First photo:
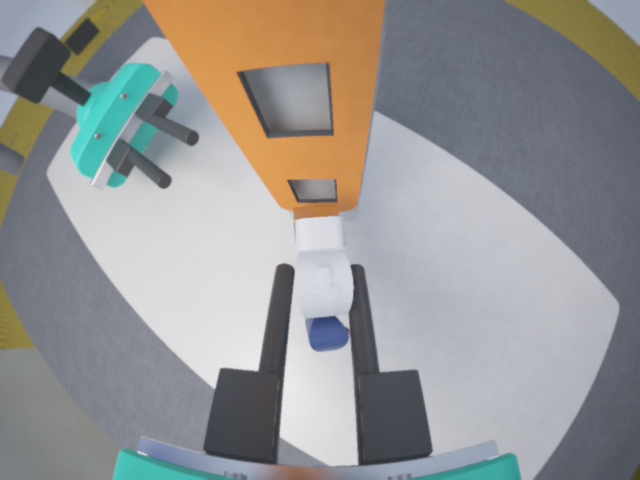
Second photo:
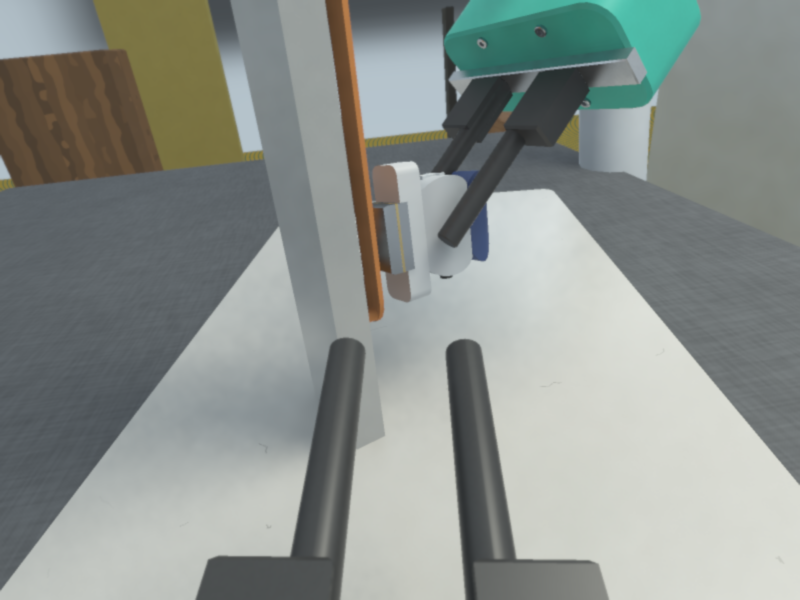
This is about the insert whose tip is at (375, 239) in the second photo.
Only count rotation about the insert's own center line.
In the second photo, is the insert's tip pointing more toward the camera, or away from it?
toward
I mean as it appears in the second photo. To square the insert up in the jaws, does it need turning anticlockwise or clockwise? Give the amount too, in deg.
5° clockwise
